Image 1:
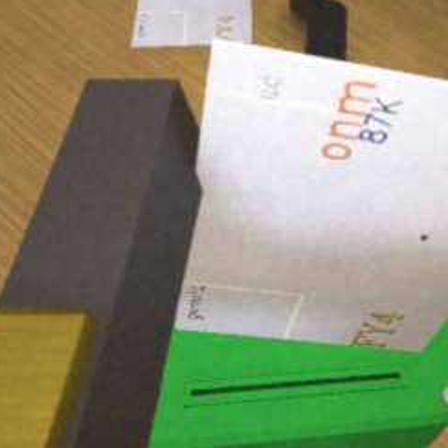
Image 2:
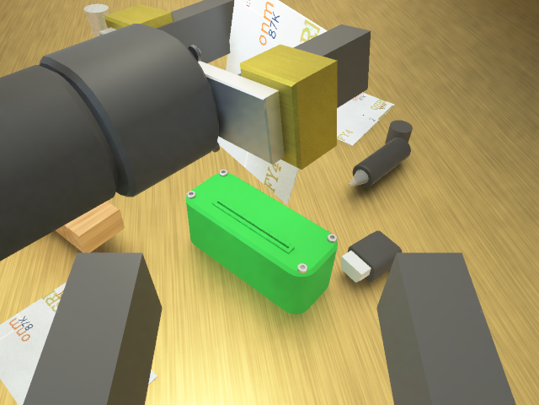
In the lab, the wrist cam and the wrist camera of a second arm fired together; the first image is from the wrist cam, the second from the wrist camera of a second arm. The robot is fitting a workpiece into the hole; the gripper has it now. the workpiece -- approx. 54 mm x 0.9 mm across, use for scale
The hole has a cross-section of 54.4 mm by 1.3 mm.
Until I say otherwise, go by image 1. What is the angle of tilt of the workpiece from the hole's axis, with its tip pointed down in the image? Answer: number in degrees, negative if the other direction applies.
3.6
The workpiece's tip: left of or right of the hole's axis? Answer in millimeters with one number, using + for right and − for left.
0
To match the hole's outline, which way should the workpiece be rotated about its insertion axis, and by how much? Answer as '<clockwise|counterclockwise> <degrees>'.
counterclockwise 6.1
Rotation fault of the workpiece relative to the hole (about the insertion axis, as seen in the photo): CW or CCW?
CW
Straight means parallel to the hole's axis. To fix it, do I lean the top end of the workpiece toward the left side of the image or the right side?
Left side
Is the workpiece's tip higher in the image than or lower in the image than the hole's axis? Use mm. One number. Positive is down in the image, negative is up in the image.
1
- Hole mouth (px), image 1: [298, 383]
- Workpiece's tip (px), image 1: [302, 338]
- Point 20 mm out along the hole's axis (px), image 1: [301, 359]
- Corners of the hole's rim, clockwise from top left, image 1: [195, 389], [395, 372], [396, 377], [195, 395]
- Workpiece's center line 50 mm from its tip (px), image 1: [357, 220]
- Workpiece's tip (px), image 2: [250, 171]
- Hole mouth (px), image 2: [251, 223]
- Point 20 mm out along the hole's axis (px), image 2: [252, 197]
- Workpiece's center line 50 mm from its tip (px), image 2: [268, 88]
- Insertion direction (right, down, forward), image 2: [-0.04, 0.72, 0.69]
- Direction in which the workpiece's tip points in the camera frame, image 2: [-0.19, 0.67, 0.72]
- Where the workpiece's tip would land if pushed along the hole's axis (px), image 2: [249, 224]
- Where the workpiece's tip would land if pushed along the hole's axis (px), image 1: [297, 388]
